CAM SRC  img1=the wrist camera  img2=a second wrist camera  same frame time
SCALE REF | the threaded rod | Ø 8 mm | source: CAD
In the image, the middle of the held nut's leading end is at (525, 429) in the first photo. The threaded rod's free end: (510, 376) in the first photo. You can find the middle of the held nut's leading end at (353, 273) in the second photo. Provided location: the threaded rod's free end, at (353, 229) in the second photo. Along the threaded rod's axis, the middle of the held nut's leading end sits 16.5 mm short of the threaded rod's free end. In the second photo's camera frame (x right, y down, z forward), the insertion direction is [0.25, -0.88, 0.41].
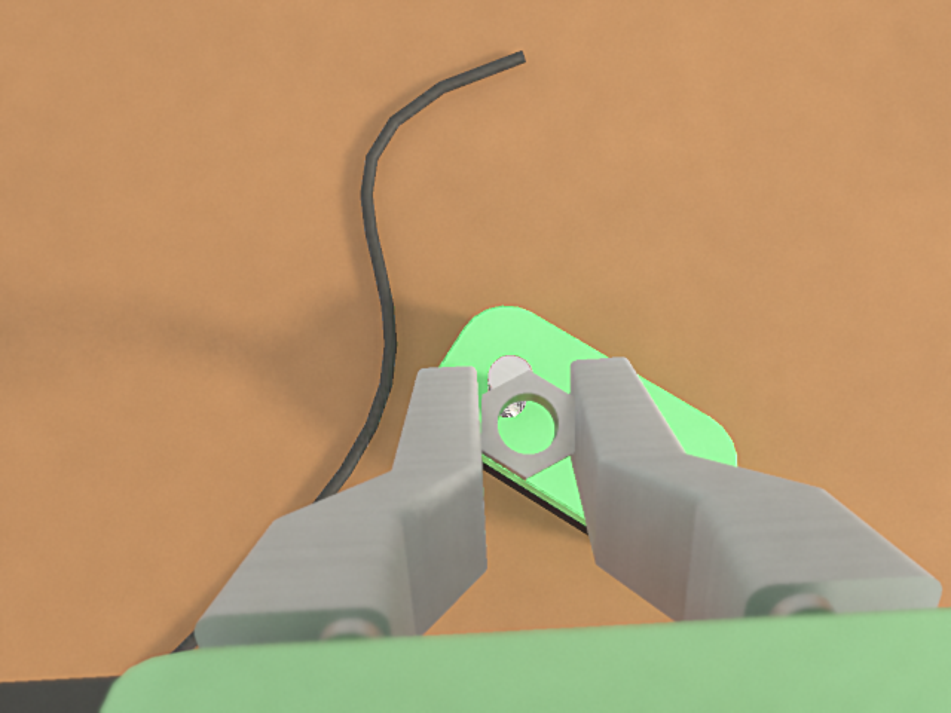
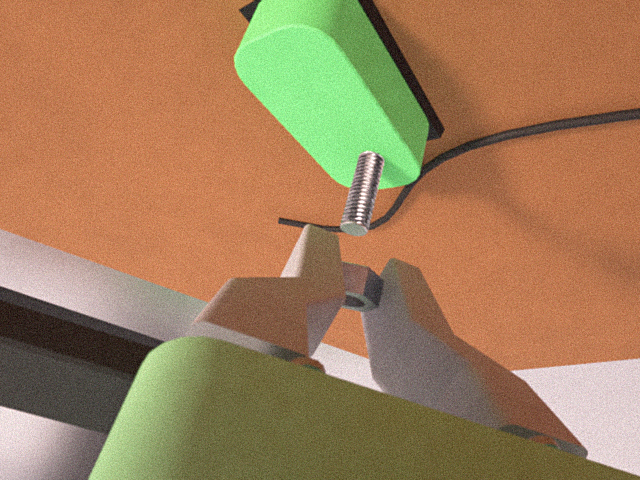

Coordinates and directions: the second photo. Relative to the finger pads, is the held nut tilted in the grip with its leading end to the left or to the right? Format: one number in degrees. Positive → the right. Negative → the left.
0
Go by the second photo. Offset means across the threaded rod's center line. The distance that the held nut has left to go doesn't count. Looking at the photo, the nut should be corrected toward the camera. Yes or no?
No
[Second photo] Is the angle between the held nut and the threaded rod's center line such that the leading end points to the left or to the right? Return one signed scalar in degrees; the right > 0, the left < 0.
0
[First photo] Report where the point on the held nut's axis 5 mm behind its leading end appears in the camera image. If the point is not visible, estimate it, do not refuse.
(527, 424)
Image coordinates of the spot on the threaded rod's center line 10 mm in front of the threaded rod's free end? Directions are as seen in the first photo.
(512, 364)
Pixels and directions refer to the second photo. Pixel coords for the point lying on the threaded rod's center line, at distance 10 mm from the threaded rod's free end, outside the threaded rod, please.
(345, 262)
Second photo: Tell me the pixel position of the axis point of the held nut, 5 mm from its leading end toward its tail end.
(348, 293)
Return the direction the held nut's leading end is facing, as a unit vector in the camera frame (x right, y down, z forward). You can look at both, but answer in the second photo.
[0.25, -0.88, 0.41]
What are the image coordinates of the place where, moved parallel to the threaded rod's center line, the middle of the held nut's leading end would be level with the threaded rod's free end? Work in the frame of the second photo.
(368, 213)
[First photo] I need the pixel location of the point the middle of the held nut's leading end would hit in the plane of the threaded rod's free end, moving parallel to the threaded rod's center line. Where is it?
(520, 441)
